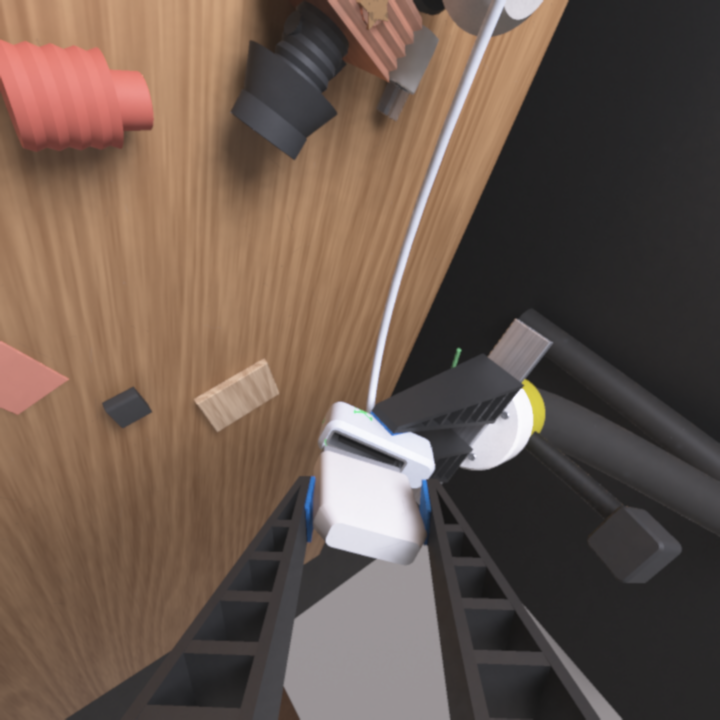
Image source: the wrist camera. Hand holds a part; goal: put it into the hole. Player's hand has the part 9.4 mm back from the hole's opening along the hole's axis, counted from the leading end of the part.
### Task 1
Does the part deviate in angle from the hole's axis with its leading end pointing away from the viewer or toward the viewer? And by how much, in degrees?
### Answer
7° away
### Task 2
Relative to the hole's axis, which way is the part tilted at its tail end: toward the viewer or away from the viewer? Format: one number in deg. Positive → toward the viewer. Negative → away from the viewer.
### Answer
7
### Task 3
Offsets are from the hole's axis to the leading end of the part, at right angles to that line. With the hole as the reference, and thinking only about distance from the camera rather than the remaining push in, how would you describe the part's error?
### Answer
Closer to the camera than the target
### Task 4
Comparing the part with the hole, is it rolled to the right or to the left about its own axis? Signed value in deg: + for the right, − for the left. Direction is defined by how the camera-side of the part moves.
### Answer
-4
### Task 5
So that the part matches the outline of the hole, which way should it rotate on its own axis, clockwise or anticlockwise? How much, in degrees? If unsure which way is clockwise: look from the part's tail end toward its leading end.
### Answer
4° clockwise
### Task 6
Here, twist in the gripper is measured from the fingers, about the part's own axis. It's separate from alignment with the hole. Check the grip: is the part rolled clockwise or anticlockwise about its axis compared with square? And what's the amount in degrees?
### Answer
22° clockwise
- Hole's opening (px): (366, 452)
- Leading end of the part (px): (359, 462)
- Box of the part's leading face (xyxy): [318, 444, 399, 479]
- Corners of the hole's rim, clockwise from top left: (334, 431), (405, 462), (397, 473), (327, 443)
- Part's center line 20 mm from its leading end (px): (365, 494)
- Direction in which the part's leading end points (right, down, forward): [-0.09, -0.32, 0.94]
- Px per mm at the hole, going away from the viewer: 2.0
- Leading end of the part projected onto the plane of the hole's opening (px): (360, 447)
